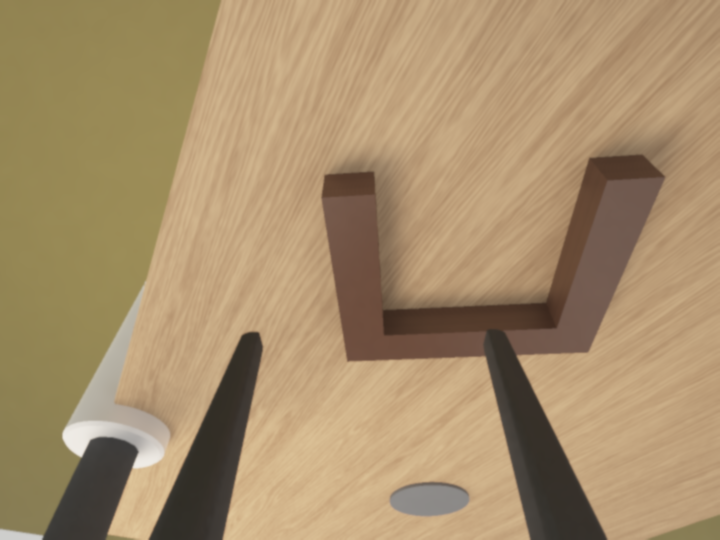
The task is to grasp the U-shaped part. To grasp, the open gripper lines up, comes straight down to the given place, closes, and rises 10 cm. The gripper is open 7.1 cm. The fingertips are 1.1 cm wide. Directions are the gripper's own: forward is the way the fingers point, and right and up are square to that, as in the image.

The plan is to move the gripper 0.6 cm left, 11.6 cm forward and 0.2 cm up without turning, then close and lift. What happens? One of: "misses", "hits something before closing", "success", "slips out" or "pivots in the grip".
misses

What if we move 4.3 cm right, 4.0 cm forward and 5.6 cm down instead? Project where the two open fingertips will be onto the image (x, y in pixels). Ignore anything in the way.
(388, 348) and (540, 347)

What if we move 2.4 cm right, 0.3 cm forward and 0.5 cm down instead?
(339, 342) and (555, 340)

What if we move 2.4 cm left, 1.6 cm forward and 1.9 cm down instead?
(214, 338) and (402, 336)

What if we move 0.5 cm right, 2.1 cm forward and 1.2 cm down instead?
(289, 315) and (481, 313)
